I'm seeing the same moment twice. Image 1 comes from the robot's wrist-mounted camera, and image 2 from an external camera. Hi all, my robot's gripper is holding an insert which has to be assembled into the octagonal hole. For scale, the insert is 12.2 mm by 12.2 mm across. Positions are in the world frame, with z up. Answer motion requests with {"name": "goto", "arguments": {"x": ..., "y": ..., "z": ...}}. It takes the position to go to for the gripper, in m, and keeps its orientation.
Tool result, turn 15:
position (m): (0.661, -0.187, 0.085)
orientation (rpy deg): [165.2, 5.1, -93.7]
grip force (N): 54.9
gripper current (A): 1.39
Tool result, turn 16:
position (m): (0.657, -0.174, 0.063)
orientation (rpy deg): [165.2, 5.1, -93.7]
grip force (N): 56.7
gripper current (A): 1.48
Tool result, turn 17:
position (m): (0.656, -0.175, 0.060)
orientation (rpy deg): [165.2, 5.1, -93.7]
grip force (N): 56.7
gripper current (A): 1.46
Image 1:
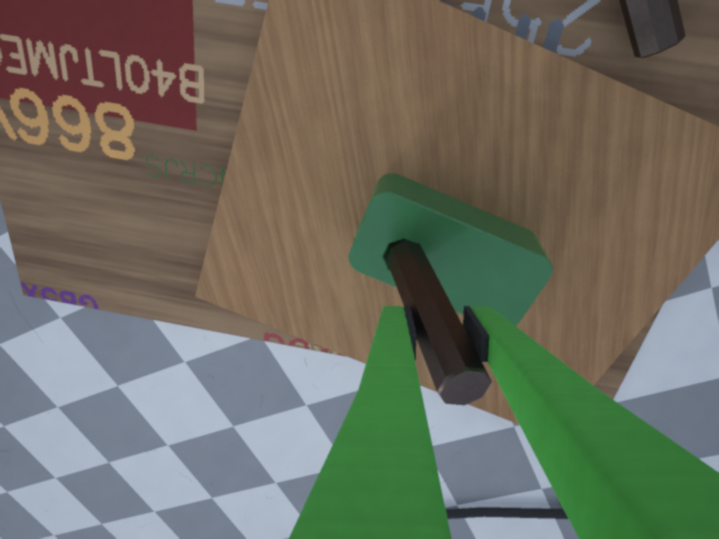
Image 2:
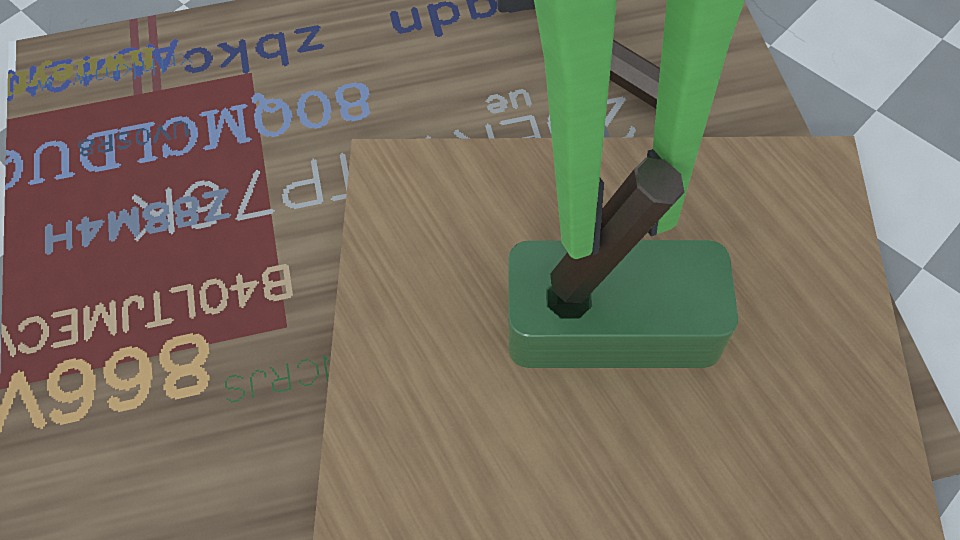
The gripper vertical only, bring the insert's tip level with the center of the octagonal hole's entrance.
{"name": "goto", "arguments": {"x": 0.656, "y": -0.175, "z": 0.056}}
